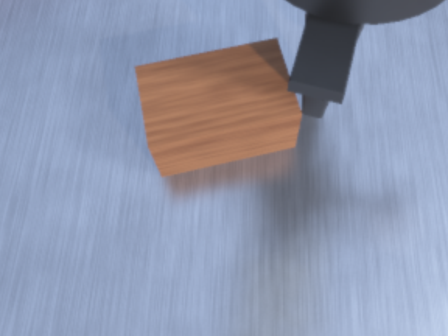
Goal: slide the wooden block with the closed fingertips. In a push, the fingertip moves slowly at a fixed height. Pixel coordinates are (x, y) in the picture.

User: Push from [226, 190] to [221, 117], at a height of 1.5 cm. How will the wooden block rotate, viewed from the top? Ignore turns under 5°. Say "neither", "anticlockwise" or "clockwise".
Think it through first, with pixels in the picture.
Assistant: In the picture, it goes mostly up.
The center of mass is at [218, 108]. Projected to the push's height, it's at [219, 113].
The push's line passes through the center of mass.
Pushing up, through the center of mass, slides it with almost no turn.
Answer: neither
